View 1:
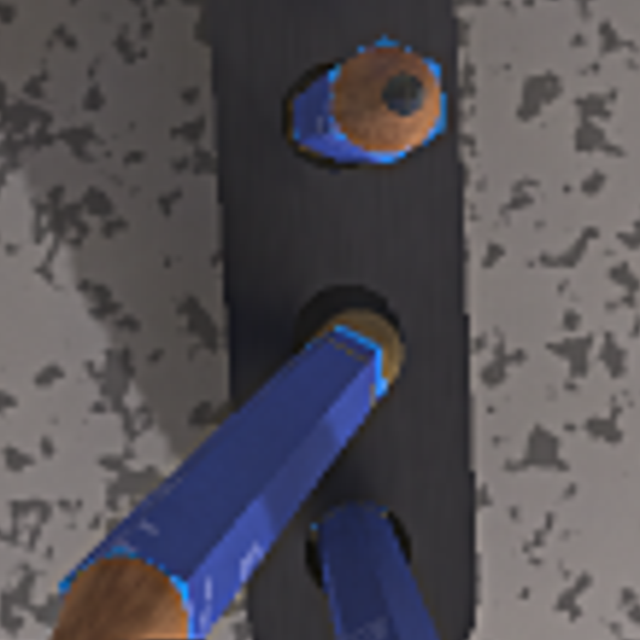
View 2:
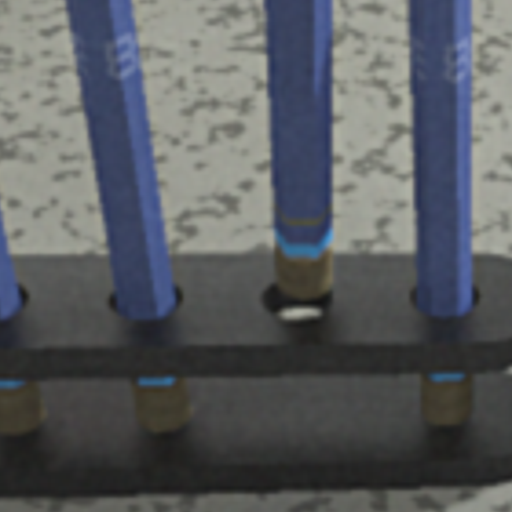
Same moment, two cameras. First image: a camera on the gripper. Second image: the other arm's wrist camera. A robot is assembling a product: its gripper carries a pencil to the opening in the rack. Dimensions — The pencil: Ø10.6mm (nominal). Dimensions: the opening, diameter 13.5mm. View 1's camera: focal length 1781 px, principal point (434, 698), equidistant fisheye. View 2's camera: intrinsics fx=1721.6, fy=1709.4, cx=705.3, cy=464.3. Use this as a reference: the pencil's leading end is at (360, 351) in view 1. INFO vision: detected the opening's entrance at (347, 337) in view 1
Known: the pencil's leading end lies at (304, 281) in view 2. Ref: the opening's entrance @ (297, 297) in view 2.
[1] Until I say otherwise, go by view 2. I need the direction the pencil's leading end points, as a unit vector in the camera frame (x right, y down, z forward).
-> [-0.17, 0.58, 0.80]
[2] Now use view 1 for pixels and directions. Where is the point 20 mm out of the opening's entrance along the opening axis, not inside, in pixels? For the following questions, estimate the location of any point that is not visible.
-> (358, 356)
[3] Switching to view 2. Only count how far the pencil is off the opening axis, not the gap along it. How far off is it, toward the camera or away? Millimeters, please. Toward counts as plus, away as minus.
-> -1.3 mm
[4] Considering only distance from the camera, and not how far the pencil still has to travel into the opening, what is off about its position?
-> It is too far from the camera
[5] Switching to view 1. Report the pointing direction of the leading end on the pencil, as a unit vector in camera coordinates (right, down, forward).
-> [0.12, -0.37, 0.92]
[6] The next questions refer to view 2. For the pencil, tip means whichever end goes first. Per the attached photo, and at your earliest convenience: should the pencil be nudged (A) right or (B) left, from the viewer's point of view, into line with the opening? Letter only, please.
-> B
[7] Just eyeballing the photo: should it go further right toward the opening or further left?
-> It should go further left.
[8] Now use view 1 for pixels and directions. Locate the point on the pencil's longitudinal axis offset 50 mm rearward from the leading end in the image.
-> (275, 446)
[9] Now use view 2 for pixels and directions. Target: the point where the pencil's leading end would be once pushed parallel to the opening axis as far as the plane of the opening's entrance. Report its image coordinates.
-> (305, 293)
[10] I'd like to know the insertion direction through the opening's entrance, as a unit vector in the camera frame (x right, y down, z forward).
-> [-0.08, 0.75, 0.65]
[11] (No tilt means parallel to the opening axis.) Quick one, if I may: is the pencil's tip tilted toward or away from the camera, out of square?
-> Away
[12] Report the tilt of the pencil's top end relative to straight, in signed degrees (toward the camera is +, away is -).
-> +14°
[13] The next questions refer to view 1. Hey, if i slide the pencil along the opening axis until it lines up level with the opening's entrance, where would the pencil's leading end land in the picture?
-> (358, 348)
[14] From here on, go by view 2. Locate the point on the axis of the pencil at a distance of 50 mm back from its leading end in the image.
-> (300, 83)
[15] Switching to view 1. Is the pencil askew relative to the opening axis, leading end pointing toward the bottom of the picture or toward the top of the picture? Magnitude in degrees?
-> Up, 4 deg
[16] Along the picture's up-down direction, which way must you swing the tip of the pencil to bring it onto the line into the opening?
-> Downward
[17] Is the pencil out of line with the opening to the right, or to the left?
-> right
